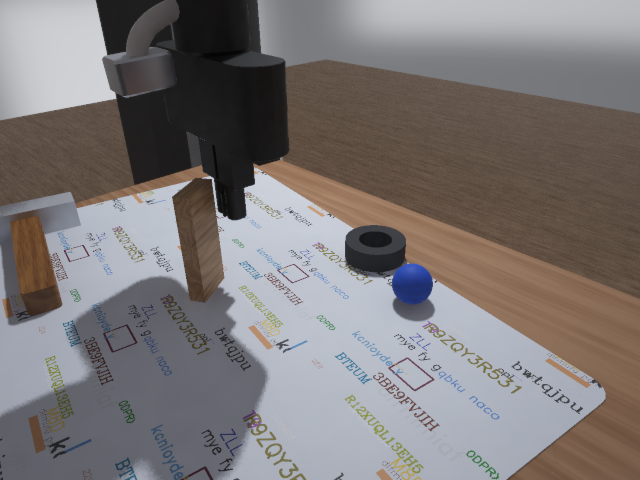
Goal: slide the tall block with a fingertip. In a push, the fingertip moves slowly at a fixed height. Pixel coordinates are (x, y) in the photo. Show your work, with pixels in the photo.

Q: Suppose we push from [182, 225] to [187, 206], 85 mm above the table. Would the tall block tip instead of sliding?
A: Center of mass: [200, 241]
The push is 85 mm up, and the edge of the base is 20 mm past the center of mass.
Tipping takes table friction over about 0.2, and most tables have more.
Answer: Yes
